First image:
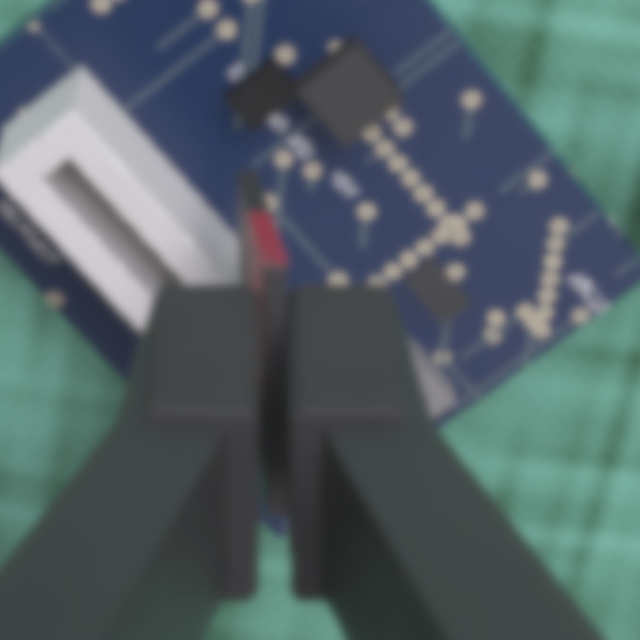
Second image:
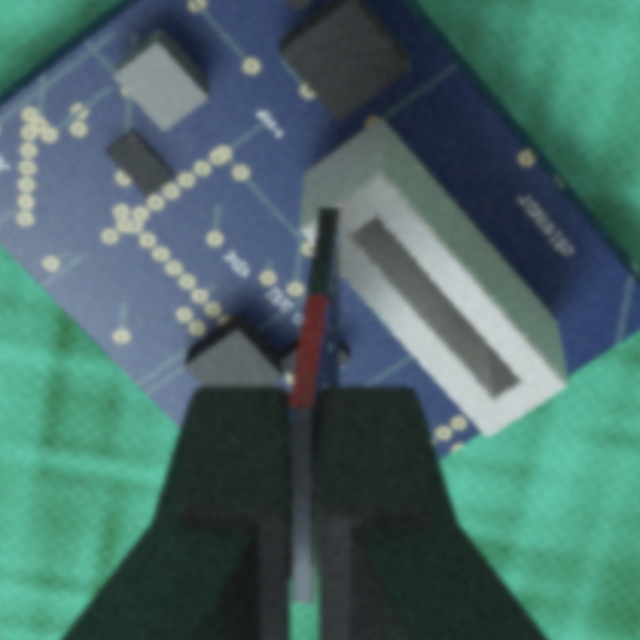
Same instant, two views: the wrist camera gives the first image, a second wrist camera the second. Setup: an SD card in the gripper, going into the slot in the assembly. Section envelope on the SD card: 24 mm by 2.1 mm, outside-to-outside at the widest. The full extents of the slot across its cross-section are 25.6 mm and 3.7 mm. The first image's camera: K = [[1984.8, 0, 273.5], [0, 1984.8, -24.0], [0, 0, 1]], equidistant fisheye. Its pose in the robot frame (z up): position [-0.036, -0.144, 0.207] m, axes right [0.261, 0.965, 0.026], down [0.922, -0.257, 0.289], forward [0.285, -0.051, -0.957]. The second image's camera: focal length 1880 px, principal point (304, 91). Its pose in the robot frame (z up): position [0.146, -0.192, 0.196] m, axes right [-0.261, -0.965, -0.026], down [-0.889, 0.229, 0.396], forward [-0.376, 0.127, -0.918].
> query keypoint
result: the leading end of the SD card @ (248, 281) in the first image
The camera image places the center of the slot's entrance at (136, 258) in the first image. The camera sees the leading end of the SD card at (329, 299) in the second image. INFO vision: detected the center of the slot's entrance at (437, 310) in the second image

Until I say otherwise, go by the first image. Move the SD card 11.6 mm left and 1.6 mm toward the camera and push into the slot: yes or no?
No. Swing the SD card's rear end 3.4° left and 7.4° away from the camera, pivoting on its leading end. Twist it 39.0° counterclockwise, as seen from its rear end. Then make that move, and push it straight in.
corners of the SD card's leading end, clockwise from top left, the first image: (236, 170), (257, 169), (259, 389), (239, 390)
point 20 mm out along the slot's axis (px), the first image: (129, 346)
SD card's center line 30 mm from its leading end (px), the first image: (274, 387)
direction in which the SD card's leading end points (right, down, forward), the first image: [-0.09, -0.16, 0.98]
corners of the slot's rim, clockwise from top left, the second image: (349, 236), (376, 216), (522, 381), (494, 399)
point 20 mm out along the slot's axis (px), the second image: (444, 413)
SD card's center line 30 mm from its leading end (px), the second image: (303, 495)
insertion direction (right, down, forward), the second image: [0.03, -0.40, 0.92]
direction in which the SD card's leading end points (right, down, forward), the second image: [0.09, -0.51, 0.86]
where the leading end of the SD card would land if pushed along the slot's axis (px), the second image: (330, 292)
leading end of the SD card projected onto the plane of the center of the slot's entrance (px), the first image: (247, 274)
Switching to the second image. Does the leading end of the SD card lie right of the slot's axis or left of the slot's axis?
left
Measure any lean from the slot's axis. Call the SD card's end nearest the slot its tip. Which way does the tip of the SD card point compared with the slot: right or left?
Right
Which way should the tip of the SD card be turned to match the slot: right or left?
Left
